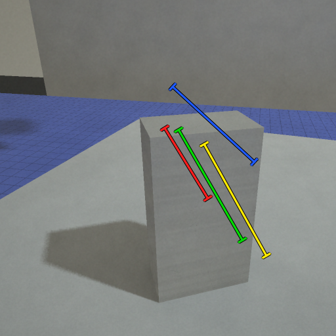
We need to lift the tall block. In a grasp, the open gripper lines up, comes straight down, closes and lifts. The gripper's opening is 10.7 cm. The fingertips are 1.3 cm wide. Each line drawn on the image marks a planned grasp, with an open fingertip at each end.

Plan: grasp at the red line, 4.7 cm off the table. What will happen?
A finger hits the tall block on the way in.
